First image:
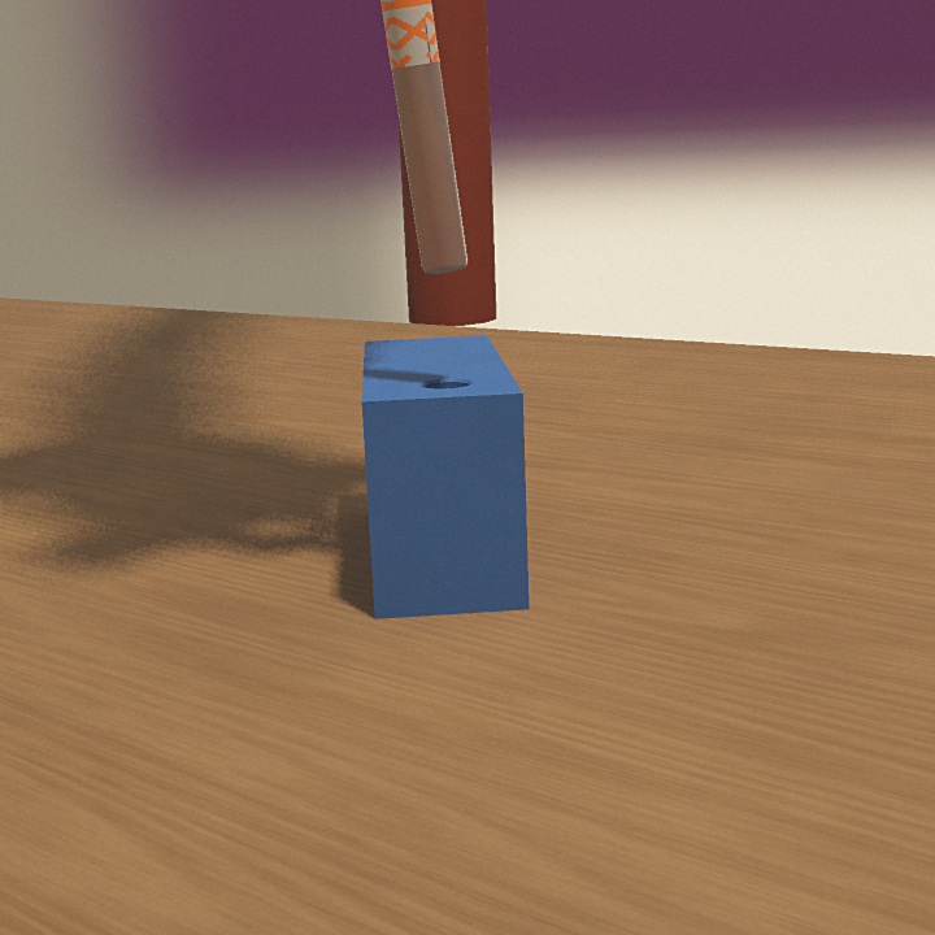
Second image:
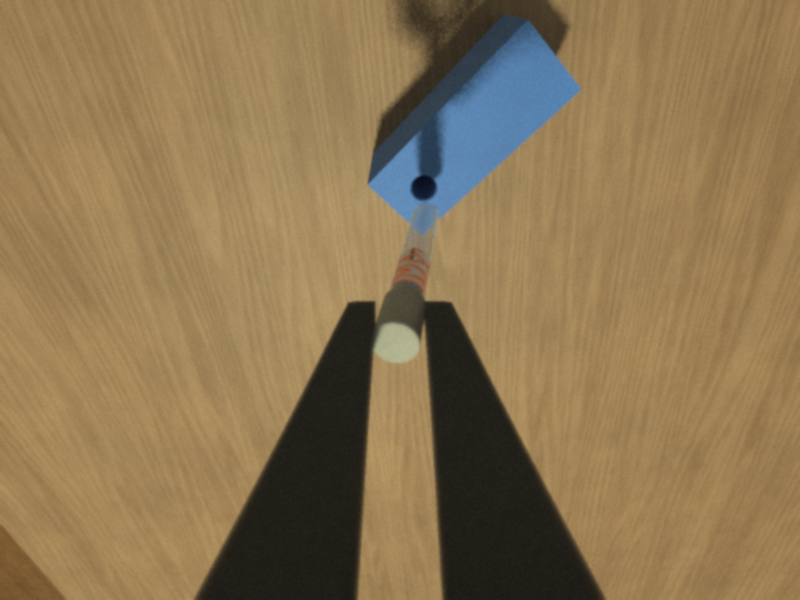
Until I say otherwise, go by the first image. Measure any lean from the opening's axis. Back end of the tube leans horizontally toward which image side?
Left
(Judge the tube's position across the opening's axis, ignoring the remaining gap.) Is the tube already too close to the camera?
Yes
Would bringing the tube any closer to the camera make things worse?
Yes
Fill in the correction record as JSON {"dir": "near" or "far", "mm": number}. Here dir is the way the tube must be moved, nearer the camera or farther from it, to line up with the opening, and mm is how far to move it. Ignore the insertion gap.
{"dir": "far", "mm": 0.9}
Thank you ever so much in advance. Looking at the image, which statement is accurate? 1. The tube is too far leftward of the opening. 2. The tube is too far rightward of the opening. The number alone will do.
2
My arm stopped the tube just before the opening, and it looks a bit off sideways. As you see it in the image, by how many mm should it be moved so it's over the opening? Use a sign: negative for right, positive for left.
+0.9 mm
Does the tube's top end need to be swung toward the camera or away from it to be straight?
The top end needs to be swung away from the camera.
